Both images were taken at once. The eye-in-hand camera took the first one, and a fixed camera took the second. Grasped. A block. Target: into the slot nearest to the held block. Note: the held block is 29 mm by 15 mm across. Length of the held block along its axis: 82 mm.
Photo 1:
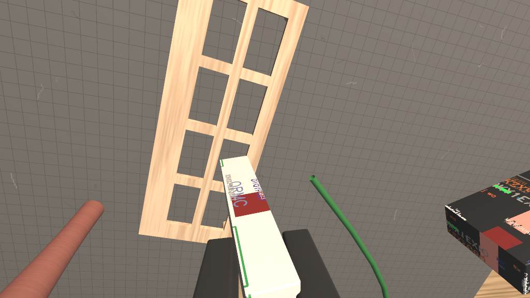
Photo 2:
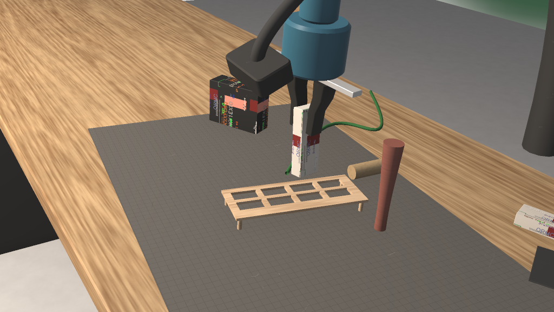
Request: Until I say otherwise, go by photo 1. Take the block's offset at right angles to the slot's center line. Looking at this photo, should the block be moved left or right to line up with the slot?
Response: It should be moved left.
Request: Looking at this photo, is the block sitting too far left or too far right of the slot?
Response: It's sitting too far right.
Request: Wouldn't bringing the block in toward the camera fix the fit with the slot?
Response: Yes
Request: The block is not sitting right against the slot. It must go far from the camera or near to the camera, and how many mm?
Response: Near to the camera, by 2.4 mm.
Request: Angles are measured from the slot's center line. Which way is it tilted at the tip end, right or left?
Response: left
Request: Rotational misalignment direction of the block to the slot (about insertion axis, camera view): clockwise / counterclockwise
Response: counterclockwise
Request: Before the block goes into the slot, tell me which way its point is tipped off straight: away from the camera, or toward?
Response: Toward
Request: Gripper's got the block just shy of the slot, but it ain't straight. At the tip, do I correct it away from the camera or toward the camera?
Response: Away
